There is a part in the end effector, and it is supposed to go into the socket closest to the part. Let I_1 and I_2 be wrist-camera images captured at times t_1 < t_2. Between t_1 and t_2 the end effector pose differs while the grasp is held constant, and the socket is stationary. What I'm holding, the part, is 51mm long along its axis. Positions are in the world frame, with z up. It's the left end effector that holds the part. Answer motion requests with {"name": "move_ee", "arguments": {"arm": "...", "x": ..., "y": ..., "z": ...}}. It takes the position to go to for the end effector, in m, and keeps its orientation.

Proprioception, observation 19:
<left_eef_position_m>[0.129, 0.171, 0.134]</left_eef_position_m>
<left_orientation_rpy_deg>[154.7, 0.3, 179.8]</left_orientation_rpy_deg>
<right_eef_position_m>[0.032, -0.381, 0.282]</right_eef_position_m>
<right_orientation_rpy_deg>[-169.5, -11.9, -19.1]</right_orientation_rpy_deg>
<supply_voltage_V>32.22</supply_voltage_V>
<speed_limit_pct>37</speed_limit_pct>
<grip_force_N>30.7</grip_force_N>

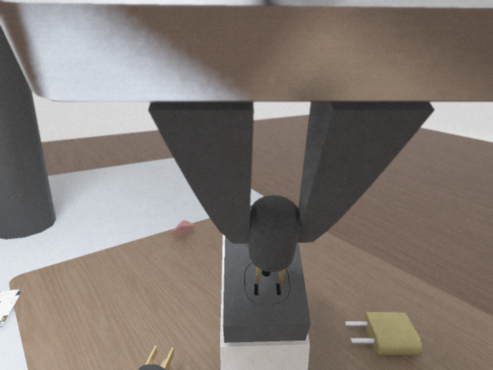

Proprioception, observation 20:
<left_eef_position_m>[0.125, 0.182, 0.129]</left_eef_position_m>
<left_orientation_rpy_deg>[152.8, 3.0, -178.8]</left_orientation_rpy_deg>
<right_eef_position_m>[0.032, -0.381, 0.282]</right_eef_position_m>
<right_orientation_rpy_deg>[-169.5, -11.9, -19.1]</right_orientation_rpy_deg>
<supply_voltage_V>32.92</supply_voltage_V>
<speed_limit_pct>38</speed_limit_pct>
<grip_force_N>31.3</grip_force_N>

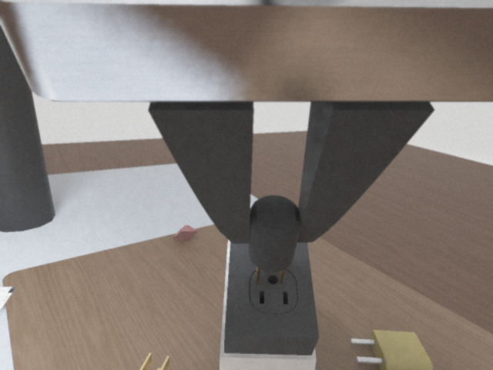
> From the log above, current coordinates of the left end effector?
[0.125, 0.182, 0.129]
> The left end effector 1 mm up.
{"name": "move_ee", "arguments": {"arm": "left", "x": 0.125, "y": 0.182, "z": 0.130}}
